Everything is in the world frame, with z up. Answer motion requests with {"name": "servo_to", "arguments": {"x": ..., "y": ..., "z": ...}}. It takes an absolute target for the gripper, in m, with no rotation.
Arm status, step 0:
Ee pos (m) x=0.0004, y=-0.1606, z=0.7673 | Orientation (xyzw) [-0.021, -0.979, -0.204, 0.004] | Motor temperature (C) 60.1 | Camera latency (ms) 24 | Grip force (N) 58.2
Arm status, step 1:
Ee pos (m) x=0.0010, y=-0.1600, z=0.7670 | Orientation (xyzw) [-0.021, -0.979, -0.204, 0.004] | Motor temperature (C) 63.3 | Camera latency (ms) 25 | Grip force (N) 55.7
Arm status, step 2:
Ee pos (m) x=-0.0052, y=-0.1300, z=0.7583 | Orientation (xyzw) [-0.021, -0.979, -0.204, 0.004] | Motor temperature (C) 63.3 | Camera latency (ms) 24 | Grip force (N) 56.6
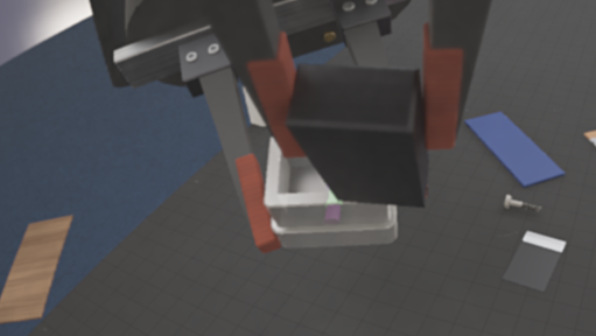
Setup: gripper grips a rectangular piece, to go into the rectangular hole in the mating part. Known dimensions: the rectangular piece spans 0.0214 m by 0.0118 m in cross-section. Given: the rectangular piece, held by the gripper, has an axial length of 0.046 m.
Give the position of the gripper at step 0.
x=0.0004, y=-0.1606, z=0.7673
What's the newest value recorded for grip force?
56.6 N
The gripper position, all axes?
x=-0.0052, y=-0.1300, z=0.7583
